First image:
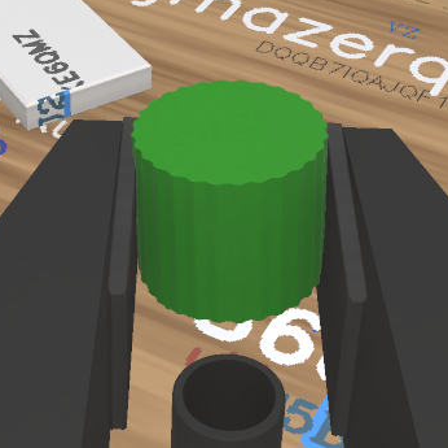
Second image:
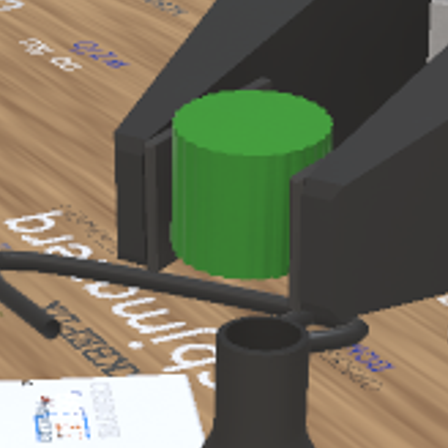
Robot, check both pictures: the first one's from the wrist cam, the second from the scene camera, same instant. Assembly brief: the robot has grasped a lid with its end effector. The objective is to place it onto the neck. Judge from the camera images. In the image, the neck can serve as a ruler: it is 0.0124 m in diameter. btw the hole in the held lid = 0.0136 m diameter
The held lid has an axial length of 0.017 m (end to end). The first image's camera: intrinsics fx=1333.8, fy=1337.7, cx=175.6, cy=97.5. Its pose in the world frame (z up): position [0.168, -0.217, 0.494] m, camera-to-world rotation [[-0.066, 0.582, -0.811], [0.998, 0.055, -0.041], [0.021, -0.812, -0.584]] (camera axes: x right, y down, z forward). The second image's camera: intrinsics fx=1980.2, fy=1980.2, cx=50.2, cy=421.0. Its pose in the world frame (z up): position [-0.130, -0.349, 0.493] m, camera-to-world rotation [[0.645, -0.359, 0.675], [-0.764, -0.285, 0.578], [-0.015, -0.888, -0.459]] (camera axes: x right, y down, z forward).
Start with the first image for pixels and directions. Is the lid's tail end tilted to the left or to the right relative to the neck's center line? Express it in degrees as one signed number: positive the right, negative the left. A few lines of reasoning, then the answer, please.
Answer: Bottom at (230, 262)
10 mm back along its center line: (229, 184)
If it were straight, that would be at (235, 189)
The difference has a component of 5.4 px to the left
At about 9.84 px/mm, that's 5.4 / 9.84 = 0.5 mm
Its tail end leans asin(0.5 / 10) = 3° that way, so its bottom points to the right
Answer: -3
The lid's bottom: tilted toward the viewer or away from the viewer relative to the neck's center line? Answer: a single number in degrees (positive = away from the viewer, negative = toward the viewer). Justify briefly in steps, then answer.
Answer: Bottom at (230, 262)
10 mm back along its center line: (229, 184)
If it were straight, that would be at (235, 189)
The difference has a component of 5.0 px away from the viewer
At about 6.27 px/mm, that's 5.0 / 6.27 = 0.8 mm
Its tail end leans asin(0.8 / 10) = 5° that way, so its bottom points toward the viewer
Answer: -5
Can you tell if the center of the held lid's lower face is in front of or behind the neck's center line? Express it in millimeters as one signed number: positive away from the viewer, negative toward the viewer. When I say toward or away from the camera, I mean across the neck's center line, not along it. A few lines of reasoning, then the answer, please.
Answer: The first image: bottom at (230, 262), neck at (229, 394)
The second image: bottom at (248, 243), neck at (263, 334)
Let g be the gap along the axis, d the offset away from the first image's camera, and s the offset to the right in the first image
s ≈ -0.7 mm
In the first image it looks 13.6 mm out along the axis: 0.67 g + 0.74 d = 13.6
In the second image it looks 11.4 mm out along the axis: 0.91 g - 0.34 d + 0.24 s = 11.4
Solving: g = 14.6 mm, d = 5.1 mm
Answer: 5.1
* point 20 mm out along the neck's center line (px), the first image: (237, 258)
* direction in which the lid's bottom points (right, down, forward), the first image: [0.03, 0.86, 0.51]
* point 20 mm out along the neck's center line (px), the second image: (268, 191)
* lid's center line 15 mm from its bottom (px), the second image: (251, 134)
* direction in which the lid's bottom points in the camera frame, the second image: [0.03, 0.84, 0.54]
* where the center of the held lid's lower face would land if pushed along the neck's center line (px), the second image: (244, 348)
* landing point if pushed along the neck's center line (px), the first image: (224, 359)
